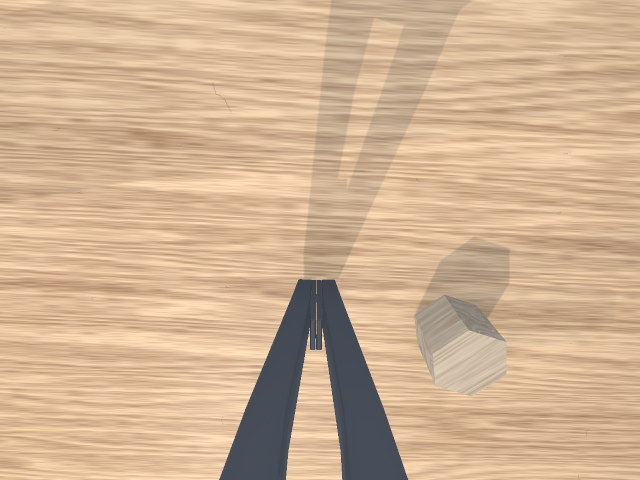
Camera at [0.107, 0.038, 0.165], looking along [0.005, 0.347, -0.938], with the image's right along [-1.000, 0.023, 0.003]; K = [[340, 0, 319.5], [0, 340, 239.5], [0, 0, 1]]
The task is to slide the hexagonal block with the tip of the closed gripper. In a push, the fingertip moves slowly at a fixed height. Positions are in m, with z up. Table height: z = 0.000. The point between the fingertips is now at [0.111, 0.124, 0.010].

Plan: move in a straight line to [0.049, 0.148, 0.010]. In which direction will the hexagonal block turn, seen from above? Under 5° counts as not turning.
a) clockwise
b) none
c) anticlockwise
b
